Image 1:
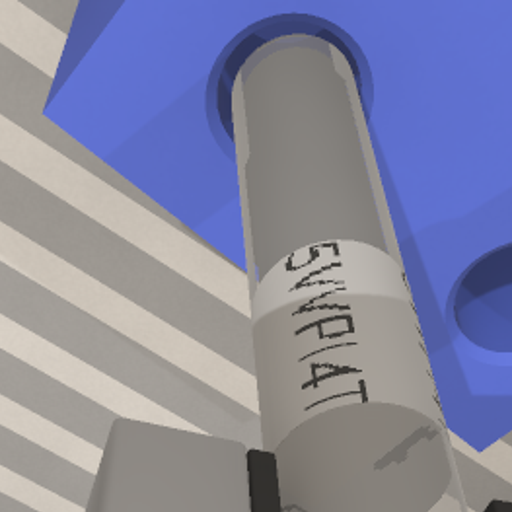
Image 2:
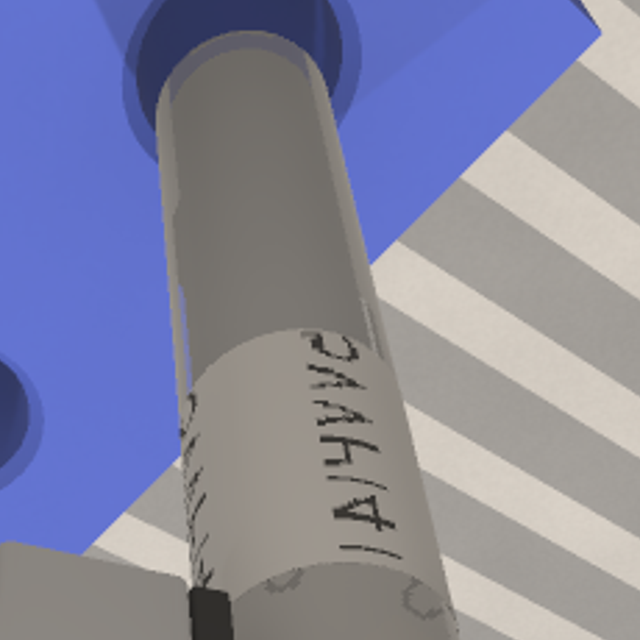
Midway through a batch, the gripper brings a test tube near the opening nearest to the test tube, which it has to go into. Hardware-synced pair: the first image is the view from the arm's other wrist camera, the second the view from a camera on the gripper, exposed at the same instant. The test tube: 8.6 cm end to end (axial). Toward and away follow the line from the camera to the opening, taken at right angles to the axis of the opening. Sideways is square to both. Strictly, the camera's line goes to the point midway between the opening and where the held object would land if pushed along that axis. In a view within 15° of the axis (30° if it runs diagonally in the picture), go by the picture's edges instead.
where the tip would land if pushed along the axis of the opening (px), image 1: (292, 85)
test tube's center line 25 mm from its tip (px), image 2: (267, 277)
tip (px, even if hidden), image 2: (241, 112)
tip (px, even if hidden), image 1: (292, 93)
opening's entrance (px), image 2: (241, 75)
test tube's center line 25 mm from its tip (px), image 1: (312, 208)
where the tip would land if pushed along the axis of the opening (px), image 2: (236, 99)
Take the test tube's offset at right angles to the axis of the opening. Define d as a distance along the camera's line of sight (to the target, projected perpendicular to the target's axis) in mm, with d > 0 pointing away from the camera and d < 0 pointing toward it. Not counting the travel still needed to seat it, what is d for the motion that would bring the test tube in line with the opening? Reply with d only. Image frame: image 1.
1.9
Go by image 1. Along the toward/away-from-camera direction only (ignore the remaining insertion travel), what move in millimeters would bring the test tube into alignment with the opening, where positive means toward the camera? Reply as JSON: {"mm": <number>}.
{"mm": -1.9}
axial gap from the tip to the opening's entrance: 2.3 mm
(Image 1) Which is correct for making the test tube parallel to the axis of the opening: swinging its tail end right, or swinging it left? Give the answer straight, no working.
left
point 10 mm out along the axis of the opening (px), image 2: (260, 135)
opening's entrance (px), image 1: (288, 101)
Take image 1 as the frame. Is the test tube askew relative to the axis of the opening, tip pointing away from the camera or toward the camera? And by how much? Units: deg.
1° toward
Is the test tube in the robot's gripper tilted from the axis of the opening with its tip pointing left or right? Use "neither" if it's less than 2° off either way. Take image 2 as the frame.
right
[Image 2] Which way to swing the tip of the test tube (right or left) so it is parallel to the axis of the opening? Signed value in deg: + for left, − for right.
4
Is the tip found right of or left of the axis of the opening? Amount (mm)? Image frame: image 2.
0.9 mm left
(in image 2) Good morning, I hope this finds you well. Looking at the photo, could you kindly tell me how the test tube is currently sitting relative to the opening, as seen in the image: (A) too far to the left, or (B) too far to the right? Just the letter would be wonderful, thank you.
A
